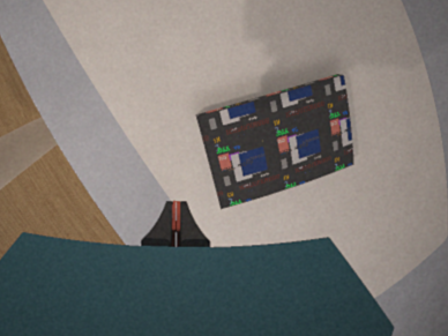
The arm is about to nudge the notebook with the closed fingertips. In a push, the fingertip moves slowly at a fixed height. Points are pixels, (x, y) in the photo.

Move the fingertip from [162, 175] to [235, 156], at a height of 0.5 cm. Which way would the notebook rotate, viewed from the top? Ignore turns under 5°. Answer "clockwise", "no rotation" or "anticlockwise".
no rotation

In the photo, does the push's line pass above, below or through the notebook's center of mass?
Through it
